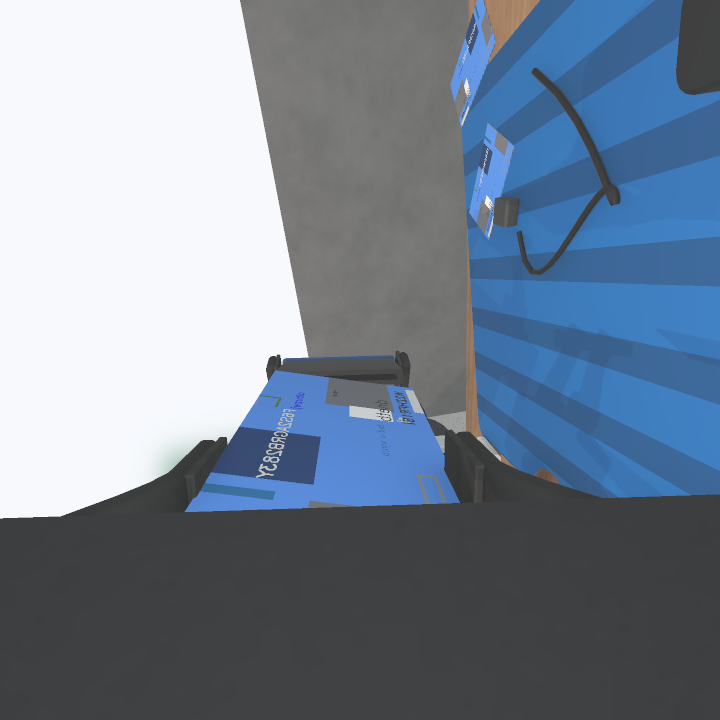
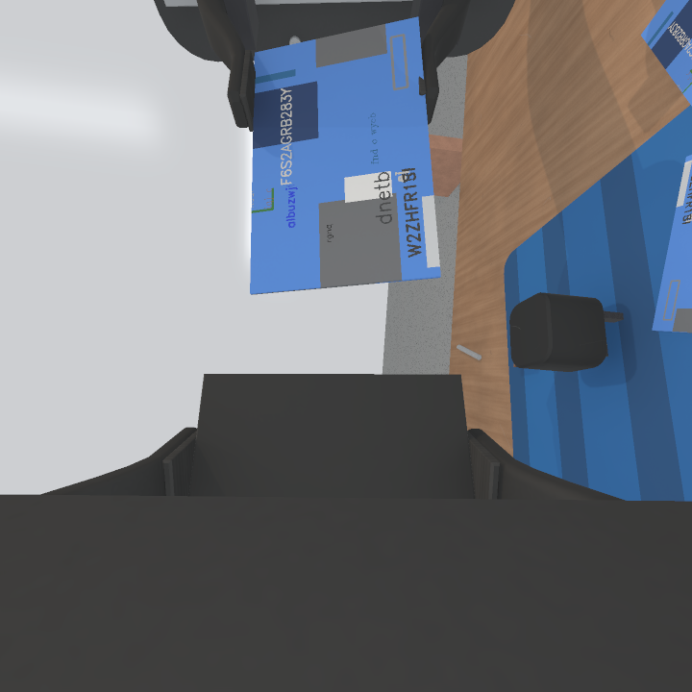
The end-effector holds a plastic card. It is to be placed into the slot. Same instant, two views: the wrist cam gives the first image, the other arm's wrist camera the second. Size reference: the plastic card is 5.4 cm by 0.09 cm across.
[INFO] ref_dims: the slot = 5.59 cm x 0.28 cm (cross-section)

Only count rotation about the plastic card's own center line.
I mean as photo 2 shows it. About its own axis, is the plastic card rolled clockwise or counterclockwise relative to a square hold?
Counterclockwise
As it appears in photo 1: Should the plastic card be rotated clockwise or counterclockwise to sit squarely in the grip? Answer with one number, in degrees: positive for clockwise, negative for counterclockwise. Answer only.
-9
